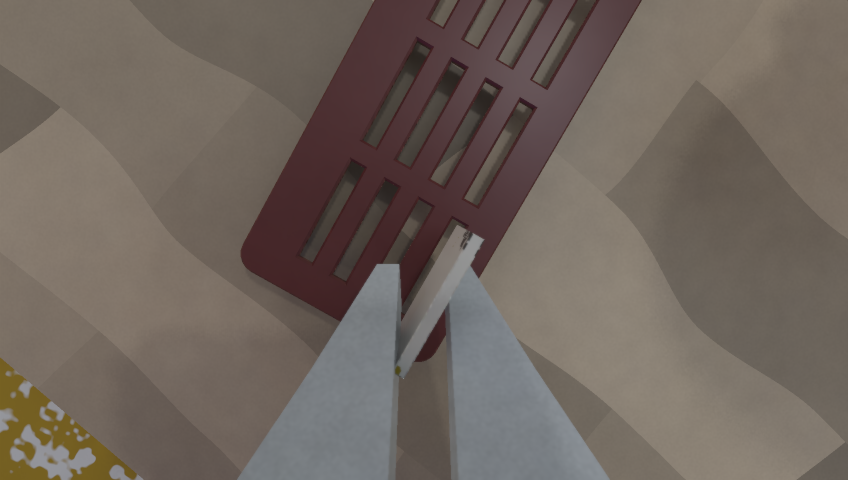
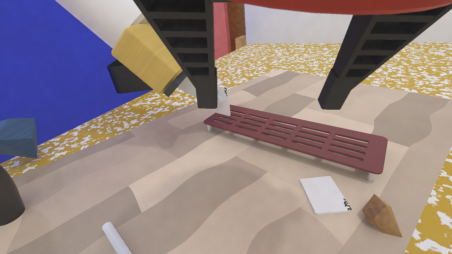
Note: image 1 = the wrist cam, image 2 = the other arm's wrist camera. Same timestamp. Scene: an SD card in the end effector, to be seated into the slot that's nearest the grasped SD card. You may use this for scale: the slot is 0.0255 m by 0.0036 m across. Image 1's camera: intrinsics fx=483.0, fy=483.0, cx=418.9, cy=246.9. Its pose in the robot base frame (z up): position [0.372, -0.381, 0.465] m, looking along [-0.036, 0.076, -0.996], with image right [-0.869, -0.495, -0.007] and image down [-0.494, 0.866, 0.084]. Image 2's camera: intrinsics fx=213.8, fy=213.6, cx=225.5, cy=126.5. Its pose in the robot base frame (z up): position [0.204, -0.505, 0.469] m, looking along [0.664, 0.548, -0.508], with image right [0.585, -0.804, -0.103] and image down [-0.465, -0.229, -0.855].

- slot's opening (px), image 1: (432, 269)
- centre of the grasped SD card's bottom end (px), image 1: (433, 276)
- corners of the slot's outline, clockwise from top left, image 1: (452, 218), (466, 226), (411, 320), (398, 312)
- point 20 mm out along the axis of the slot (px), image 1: (434, 283)
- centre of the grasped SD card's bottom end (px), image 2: (221, 113)
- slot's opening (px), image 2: (222, 121)
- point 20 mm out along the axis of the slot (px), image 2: (220, 105)
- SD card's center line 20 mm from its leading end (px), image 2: (218, 96)
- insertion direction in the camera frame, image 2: [0.10, 0.86, 0.51]
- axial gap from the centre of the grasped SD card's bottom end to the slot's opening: 10.2 mm
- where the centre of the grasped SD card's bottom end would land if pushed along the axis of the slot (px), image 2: (222, 121)
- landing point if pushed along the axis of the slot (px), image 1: (432, 269)

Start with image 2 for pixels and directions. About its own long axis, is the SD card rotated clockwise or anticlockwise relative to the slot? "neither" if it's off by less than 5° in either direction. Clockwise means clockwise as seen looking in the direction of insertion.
neither

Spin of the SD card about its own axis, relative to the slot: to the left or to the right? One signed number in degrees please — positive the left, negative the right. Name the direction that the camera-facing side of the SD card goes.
0

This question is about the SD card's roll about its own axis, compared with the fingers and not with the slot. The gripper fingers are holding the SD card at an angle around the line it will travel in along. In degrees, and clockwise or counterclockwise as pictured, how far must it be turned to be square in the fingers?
30 degrees, counterclockwise

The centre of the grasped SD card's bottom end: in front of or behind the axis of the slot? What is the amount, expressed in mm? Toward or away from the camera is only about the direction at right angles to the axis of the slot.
0.0 mm

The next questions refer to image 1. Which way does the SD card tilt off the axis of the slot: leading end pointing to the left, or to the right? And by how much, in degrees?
0°
